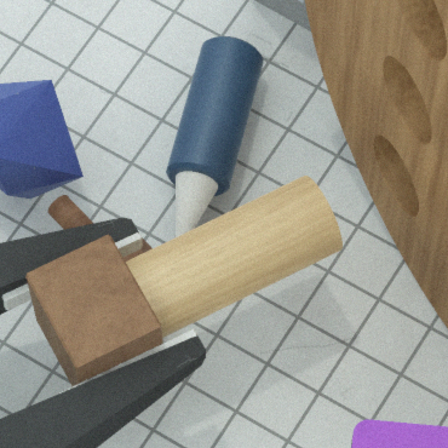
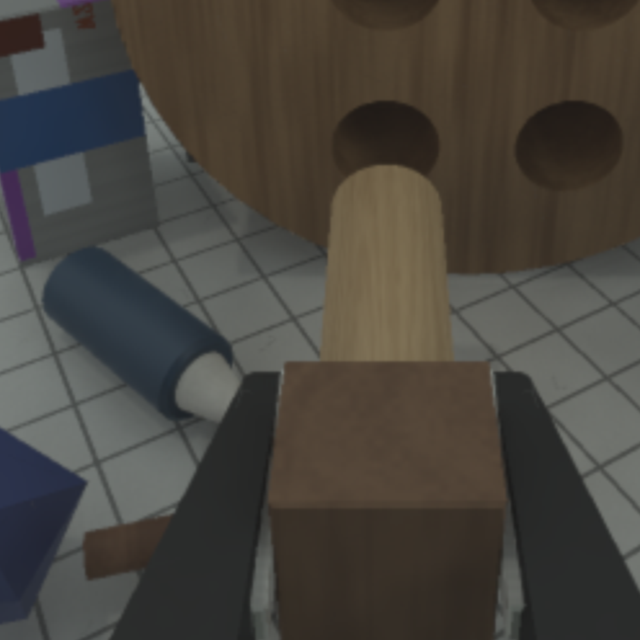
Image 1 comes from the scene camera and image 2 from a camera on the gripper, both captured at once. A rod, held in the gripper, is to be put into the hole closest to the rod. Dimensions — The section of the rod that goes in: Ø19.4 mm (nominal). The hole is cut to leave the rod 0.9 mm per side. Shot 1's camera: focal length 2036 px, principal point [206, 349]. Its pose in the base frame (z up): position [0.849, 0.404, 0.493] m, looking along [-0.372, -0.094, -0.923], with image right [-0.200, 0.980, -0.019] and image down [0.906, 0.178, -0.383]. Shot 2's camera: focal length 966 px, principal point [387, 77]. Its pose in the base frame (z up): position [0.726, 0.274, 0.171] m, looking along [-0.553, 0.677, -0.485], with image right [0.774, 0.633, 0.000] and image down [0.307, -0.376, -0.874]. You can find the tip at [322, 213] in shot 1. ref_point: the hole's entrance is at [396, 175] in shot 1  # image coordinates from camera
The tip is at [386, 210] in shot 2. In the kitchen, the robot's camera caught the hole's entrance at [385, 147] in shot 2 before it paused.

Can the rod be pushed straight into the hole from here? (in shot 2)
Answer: Yes. It's lined up and straight, so guide it straight in.
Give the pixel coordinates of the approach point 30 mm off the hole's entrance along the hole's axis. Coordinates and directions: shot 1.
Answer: [283, 230]
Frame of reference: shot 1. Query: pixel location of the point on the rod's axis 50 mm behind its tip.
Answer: [130, 306]
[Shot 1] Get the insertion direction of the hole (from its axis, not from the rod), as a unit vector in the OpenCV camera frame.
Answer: [0.89, -0.44, 0.16]
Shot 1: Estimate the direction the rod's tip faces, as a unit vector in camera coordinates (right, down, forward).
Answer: [0.88, -0.44, 0.16]
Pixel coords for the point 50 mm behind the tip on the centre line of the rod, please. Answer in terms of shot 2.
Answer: [386, 441]
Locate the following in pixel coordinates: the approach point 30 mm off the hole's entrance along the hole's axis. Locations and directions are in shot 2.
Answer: [385, 245]
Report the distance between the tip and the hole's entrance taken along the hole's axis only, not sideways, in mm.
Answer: 19.9 mm
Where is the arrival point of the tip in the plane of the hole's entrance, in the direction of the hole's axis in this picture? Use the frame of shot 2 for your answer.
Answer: [386, 148]
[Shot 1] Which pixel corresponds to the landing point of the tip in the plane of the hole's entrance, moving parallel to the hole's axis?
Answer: [396, 177]
